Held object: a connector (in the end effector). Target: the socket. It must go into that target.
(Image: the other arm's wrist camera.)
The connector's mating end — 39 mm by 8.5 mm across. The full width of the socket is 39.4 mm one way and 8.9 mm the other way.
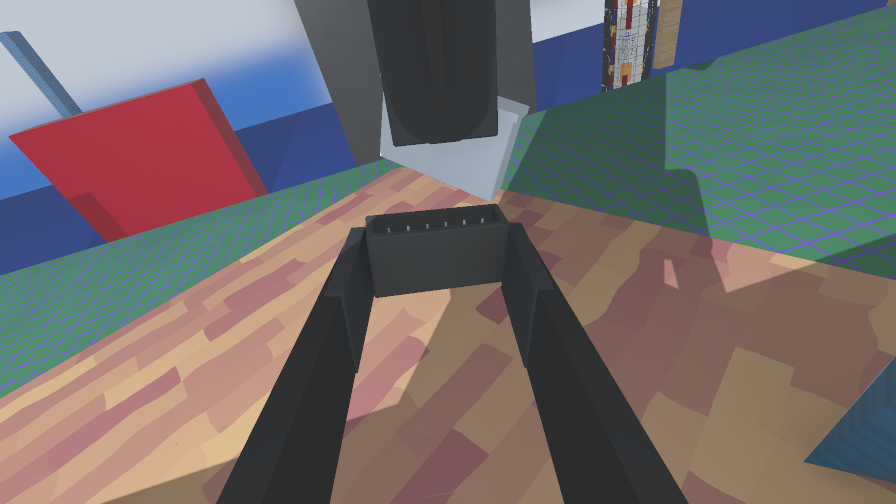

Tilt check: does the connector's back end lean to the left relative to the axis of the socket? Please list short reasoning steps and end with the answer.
Leading end at (438,173)
10 mm back along its center line: (443,143)
If it were straight, that would be at (438,141)
The difference has a component of 5.3 px to the right
At about 3.4 px/mm, that's 5.3 / 3.4 = 1.6 mm
Its back end leans asin(1.6 / 10) = 9° that way, so its leading end points to the left
Answer: no
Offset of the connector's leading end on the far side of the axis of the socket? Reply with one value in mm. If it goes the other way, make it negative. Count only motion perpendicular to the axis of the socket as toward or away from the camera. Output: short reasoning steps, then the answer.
Leading end at (438,173), socket at (436,219)
Gap along the axis ≈ 12.0 mm
Pushed straight in, it lands at (438,206)
Its miss has a component of 12.7 px further from the camera
Scale that way ≈ 1.6 px/mm
Offset = 12.7 / 1.6 = 7.9 mm
Answer: +7.9
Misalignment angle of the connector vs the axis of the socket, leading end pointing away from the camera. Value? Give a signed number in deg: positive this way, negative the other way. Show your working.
Leading end at (438,173)
10 mm back along its center line: (443,143)
If it were straight, that would be at (438,141)
The difference has a component of 0.9 px nearer to the camera
At about 1.21 px/mm, that's 0.9 / 1.21 = 0.7 mm
Its back end leans asin(0.7 / 10) = 4° that way, so its leading end points further from the camera
Answer: +4
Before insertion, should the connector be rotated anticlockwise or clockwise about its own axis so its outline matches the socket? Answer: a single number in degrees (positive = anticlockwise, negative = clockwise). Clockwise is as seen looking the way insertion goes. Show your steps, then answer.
Across its leading end, its midline runs from (386,151) to (495,196)
Matched to the socket, that would run from (374,170) to (496,175)
So it's rolled about 39° clockwise
Answer: +39
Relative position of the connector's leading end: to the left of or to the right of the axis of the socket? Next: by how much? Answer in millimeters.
0.5 mm right
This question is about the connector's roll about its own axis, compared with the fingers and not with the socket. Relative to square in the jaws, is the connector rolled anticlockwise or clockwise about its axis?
clockwise
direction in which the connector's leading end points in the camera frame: [-0.15, 0.75, 0.64]
